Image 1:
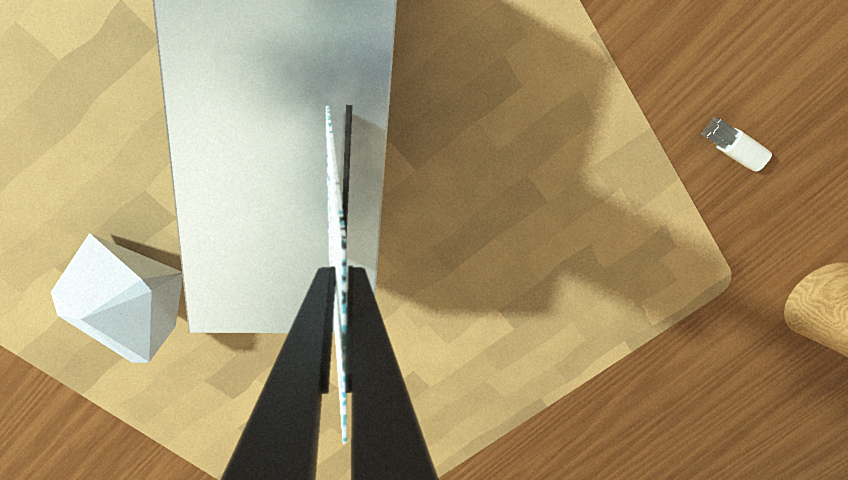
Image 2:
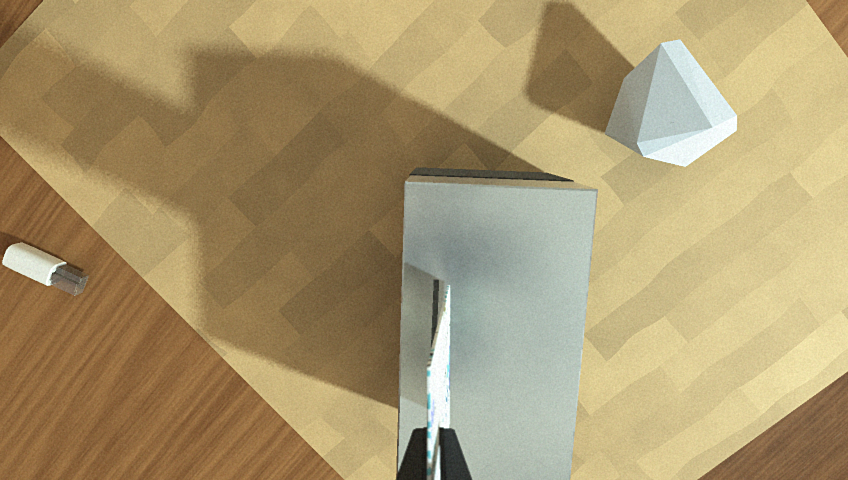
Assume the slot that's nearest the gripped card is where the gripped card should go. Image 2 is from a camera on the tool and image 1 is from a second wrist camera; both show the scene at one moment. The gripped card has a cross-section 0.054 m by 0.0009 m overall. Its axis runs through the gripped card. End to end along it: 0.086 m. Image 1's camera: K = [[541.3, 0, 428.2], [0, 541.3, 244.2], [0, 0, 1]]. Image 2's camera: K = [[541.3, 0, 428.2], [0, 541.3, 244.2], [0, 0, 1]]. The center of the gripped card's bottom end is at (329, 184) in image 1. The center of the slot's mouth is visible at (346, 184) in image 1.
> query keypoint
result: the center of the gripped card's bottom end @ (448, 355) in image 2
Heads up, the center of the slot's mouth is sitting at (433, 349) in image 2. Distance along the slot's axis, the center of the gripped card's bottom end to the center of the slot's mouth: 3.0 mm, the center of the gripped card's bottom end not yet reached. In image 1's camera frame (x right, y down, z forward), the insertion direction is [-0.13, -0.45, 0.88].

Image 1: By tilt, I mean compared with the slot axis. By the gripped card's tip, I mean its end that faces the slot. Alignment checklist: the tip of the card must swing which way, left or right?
right
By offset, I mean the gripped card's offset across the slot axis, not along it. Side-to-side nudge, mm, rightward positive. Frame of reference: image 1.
6 mm
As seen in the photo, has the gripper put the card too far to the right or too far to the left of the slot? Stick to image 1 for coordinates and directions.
It has put it too far to the left.
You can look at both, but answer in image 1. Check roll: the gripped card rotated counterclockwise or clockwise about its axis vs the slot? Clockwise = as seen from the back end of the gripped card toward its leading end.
Counterclockwise
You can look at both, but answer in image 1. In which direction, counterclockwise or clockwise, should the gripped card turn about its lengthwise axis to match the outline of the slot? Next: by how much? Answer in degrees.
Clockwise, 2°
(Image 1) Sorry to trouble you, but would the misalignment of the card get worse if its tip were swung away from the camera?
No
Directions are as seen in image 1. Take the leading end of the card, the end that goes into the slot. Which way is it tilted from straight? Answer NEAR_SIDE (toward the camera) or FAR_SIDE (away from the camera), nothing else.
NEAR_SIDE
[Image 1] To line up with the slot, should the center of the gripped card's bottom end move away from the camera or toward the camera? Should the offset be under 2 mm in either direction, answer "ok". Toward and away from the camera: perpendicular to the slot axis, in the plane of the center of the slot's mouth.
ok
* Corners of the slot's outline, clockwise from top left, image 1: (346, 105), (352, 106), (345, 254), (340, 254)
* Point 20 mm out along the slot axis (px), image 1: (345, 207)
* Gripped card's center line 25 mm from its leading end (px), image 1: (332, 218)
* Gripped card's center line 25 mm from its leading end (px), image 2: (444, 379)
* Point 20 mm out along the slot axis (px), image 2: (432, 370)
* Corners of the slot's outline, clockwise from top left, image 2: (433, 280), (439, 280), (433, 414), (428, 414)
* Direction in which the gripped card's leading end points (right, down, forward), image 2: [0.09, -0.13, 0.99]
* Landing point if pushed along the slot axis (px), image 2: (448, 351)
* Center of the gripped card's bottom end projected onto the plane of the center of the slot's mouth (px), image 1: (329, 181)
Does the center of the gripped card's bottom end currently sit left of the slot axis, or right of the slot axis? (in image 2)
Right
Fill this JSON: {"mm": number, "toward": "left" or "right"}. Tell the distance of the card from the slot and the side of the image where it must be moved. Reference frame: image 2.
{"mm": 6, "toward": "left"}
